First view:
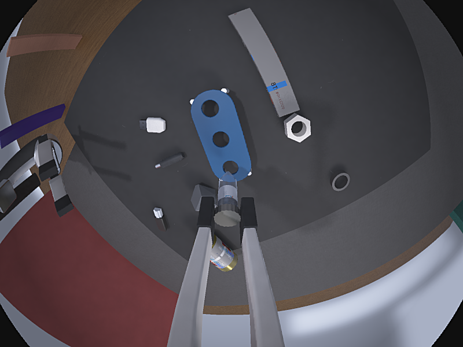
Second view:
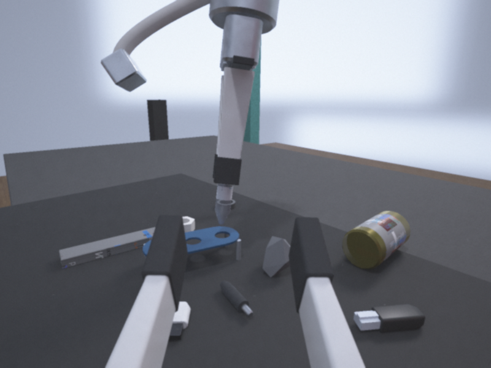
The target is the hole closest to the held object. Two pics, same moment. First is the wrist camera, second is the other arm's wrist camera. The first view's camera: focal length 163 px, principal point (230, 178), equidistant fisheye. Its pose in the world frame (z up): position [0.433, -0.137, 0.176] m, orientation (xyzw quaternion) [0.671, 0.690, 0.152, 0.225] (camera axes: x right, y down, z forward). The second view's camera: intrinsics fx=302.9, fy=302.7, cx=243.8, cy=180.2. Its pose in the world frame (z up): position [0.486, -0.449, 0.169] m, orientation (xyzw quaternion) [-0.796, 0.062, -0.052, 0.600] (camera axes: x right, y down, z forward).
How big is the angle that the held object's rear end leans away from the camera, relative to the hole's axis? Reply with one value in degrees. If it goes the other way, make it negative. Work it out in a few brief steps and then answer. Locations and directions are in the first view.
If it were straight, the held object would be seen about 30° from end-on
It's seen about 37° from end-on
Its rear end leans 37 - 30 = 7° further from the camera, so its leading end points nearer to the camera
Final answer: +7

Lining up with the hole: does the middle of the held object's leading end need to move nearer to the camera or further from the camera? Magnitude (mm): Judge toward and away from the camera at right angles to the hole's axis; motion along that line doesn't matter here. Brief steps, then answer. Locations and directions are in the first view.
The first view: leading end at (228, 172), hole at (230, 167)
The second view: leading end at (221, 223), hole at (222, 234)
Let g be the gap along the axis, d the offset away from the first view's camera, and s the offset to the right in the first view
s ≈ -1.2 mm
In the first view it looks 5.2 mm out along the axis: 0.47 g + 0.88 d + 0.01 s = 5.2
In the second view it looks 11.1 mm out along the axis: 0.9 g - 0.05 d + 0.43 s = 11.1
Solving: g = 12.9 mm, d = -0.9 mm
Final answer: Further, 0.9 mm

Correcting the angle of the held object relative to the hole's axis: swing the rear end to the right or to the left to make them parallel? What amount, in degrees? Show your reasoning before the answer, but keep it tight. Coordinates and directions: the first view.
Leading end at (228, 172)
50 mm back along its center line: (227, 212)
If it were straight, that would be at (219, 206)
The difference has a component of 8.9 px to the right
At about 1.36 px/mm, that's 8.9 / 1.36 = 6.5 mm
Its rear end leans asin(6.5 / 50) = 7° that way, so its leading end points to the left
Final answer: Left, 7°
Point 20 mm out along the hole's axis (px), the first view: (228, 177)
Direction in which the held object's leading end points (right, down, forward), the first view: [0.00, -0.62, 0.78]
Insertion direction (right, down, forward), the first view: [0.11, -0.51, 0.85]
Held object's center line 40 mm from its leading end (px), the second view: (225, 186)
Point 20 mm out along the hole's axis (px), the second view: (222, 217)
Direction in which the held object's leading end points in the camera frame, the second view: [-0.12, 0.98, 0.15]
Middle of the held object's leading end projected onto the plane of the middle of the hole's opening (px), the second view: (221, 235)
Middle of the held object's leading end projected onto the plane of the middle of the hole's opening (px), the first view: (229, 166)
